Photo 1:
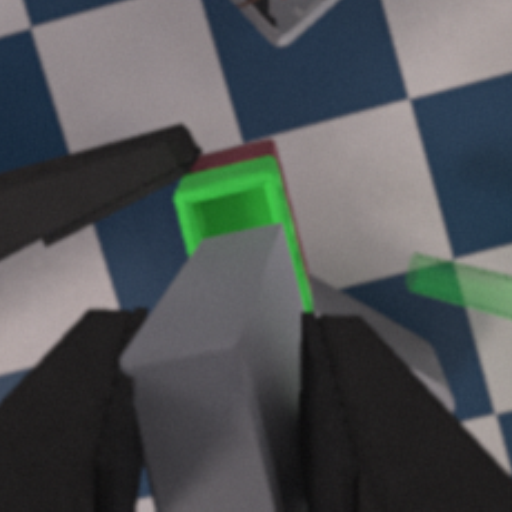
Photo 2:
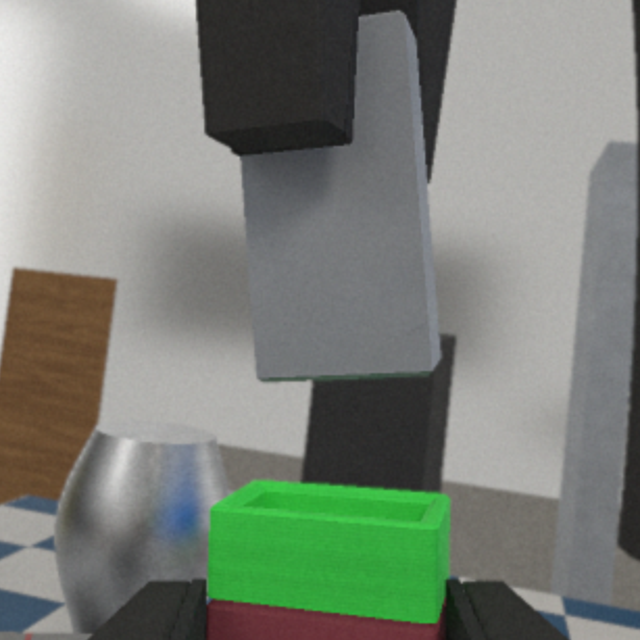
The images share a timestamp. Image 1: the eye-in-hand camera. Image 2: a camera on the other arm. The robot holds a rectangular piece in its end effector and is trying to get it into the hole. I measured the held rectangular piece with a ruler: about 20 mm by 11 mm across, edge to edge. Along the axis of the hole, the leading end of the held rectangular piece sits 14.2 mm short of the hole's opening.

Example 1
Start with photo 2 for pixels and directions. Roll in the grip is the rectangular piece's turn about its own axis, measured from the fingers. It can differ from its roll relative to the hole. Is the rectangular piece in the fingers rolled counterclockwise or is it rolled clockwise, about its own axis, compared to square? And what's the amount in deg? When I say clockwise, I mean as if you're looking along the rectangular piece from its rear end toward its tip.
16° counterclockwise

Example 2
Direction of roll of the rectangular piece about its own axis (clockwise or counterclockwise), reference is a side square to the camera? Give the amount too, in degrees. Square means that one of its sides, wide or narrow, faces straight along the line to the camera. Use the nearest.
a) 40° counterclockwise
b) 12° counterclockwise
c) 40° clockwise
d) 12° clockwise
d

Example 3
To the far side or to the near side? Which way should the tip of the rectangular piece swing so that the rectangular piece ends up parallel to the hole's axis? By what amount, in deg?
4° to the near side

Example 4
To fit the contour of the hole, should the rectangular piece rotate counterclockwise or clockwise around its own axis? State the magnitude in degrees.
0°

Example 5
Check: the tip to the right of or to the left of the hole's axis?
Right

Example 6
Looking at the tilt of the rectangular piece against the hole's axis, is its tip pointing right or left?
Right

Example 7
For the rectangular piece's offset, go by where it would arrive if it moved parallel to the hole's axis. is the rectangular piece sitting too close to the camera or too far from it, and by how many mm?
too far from the camera, 2 mm

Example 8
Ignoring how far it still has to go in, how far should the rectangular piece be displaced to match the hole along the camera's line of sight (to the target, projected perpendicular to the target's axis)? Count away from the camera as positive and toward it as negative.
-2 mm
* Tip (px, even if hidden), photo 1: (261, 305)
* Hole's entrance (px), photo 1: (244, 262)
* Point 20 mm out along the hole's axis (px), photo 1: (239, 318)
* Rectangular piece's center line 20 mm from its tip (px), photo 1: (240, 369)
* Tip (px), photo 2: (352, 373)
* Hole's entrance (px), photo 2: (334, 499)
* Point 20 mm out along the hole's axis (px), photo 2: (338, 323)
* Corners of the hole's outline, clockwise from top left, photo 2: (233, 503), (265, 483), (429, 496), (417, 519)
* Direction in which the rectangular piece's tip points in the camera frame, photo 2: [0.08, 1.00, -0.02]
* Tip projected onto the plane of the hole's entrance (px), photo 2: (349, 496)
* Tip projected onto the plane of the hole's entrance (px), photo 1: (262, 266)
